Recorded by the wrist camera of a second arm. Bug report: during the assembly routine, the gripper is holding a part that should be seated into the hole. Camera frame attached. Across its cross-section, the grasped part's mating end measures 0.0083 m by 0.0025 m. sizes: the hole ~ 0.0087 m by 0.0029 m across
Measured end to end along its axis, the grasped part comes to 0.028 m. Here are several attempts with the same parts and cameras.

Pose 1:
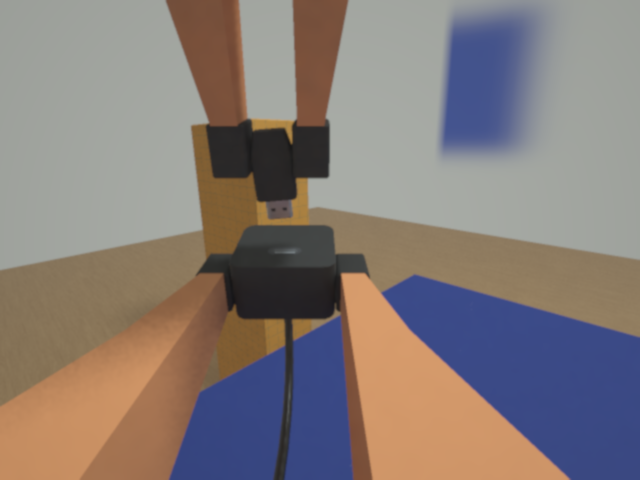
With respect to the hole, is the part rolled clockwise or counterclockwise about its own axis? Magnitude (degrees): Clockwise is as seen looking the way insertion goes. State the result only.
Counterclockwise, 2°
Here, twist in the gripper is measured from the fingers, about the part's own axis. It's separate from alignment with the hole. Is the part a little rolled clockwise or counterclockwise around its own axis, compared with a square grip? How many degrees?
Counterclockwise, 2°
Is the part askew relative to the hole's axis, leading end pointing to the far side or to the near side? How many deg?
Near side, 1°
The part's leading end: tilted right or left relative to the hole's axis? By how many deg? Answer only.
Right, 4°

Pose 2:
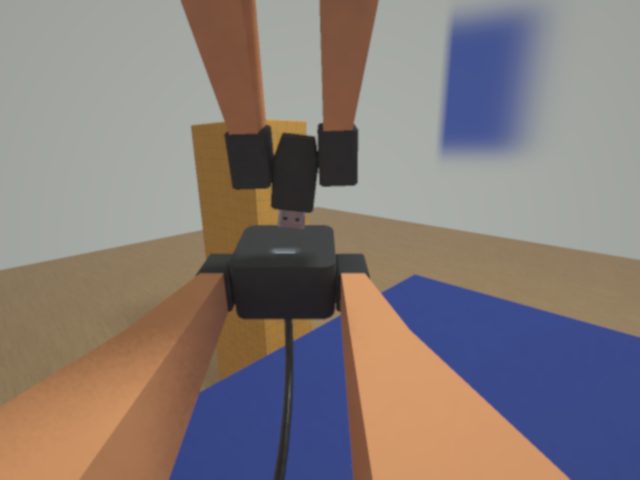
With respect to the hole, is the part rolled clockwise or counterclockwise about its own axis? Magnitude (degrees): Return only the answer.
0°
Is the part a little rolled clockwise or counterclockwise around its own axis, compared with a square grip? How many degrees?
0°
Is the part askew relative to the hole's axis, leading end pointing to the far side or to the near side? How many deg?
Far side, 2°
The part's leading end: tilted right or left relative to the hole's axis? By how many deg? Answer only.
Left, 7°

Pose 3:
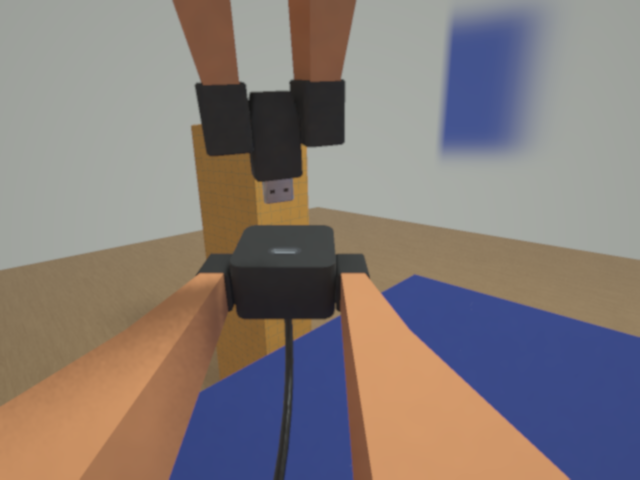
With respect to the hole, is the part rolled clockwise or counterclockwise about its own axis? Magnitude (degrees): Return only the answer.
Counterclockwise, 19°
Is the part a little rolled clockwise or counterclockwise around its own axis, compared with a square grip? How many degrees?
0°
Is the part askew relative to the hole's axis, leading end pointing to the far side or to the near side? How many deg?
0°
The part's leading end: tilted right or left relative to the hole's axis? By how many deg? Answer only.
Right, 1°
